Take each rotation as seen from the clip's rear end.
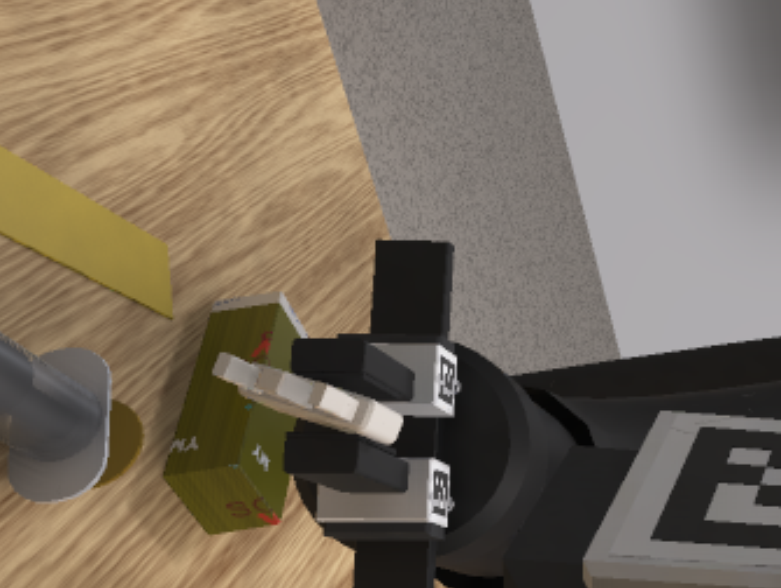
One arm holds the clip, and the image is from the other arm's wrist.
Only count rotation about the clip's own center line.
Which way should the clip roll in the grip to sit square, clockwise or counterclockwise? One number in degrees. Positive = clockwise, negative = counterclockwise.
17
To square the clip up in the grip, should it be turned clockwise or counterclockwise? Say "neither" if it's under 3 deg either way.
clockwise
